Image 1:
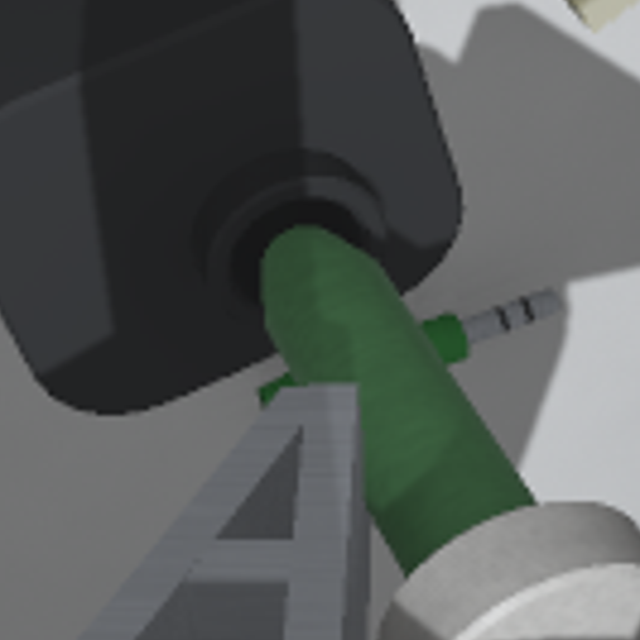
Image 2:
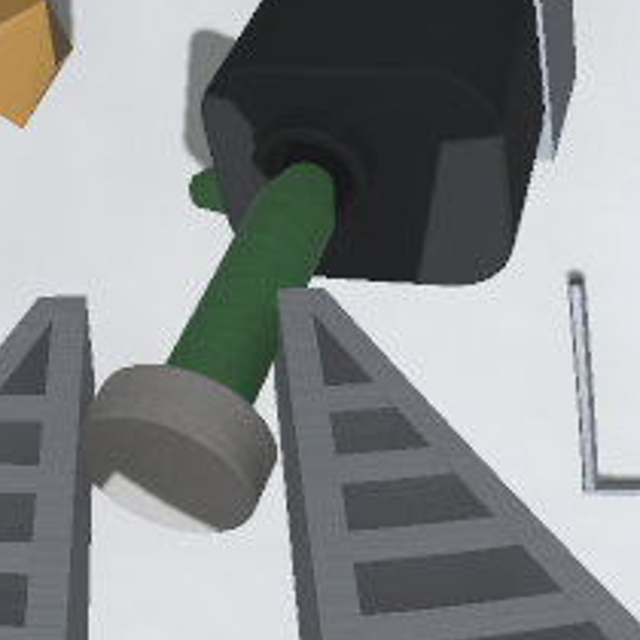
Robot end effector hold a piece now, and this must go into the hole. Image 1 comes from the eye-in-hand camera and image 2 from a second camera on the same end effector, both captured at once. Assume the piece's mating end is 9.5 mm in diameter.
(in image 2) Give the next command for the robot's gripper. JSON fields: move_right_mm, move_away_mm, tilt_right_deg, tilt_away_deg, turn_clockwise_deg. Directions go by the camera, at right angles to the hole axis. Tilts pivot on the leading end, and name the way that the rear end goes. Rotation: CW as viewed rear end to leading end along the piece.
{"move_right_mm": -0.1, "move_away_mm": -0.2, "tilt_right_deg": 0, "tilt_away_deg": 0, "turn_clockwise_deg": 0}
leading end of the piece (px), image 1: [299, 257]
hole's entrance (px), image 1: [300, 258]
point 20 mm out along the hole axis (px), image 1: [402, 428]
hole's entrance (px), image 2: [308, 180]
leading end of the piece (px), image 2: [308, 182]
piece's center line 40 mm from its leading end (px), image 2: [177, 446]
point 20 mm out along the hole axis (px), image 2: [250, 299]
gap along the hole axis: 0.2 mm
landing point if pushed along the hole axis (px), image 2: [309, 181]
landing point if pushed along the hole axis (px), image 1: [299, 256]
